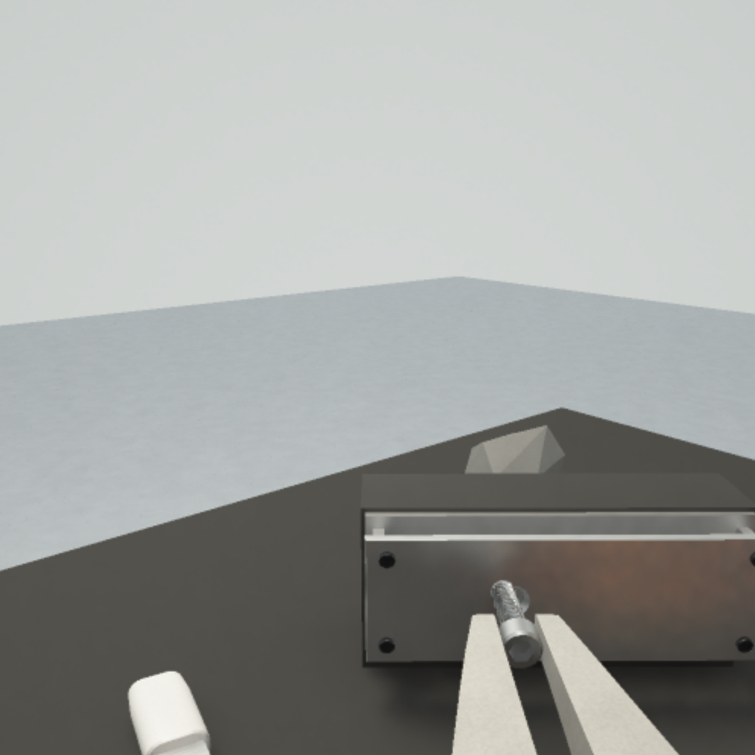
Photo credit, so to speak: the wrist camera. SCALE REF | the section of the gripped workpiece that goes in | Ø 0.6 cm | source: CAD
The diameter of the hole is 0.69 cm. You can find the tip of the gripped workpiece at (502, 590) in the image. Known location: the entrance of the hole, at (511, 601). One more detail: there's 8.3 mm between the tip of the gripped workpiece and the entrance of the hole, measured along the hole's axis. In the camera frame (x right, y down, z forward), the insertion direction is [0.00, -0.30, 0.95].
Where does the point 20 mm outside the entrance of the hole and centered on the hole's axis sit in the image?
(526, 648)
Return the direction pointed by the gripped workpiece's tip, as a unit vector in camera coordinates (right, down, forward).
[0.00, -0.30, 0.95]
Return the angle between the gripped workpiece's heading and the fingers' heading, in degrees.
0°
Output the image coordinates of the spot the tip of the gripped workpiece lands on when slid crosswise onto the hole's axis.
(517, 620)
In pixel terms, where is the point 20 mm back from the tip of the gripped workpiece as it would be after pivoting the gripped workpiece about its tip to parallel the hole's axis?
(517, 639)
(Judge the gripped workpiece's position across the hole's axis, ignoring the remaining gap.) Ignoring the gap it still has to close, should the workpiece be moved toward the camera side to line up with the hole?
No
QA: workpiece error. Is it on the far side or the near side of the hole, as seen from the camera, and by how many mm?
Near side, 8.9 mm
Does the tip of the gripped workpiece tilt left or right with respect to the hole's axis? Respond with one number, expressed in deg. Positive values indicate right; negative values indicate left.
0
